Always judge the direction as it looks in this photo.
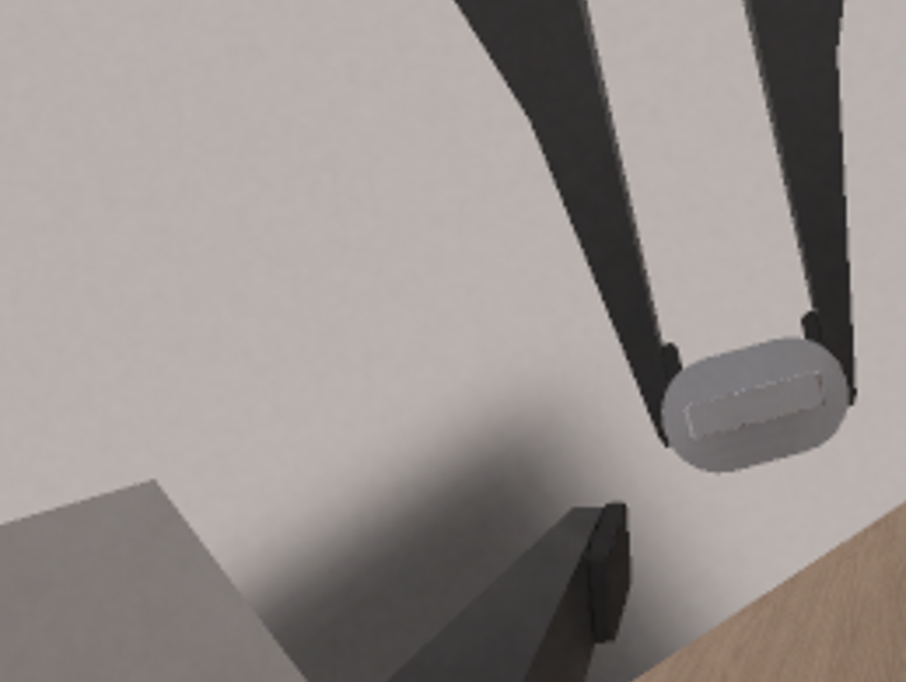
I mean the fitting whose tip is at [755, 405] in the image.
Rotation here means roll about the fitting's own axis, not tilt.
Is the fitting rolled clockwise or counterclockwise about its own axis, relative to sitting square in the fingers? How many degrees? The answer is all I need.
Counterclockwise, 3 degrees

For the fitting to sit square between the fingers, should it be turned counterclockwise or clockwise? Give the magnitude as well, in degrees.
Clockwise, 3 degrees
